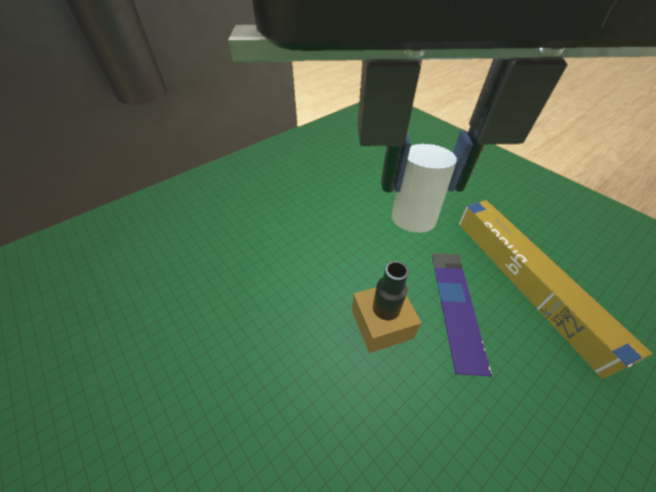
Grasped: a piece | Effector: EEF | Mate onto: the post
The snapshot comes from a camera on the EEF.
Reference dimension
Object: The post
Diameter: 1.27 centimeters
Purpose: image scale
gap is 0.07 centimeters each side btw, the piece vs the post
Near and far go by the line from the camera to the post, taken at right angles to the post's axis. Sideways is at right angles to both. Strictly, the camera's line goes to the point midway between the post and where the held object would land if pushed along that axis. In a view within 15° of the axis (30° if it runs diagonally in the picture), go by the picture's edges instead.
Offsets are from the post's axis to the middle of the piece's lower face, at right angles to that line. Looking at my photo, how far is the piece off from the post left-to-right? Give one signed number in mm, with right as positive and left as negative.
+1.0 mm
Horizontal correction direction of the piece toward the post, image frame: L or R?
L
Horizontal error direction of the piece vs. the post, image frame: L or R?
R
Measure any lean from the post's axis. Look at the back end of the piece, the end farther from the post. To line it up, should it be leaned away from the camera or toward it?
Toward it
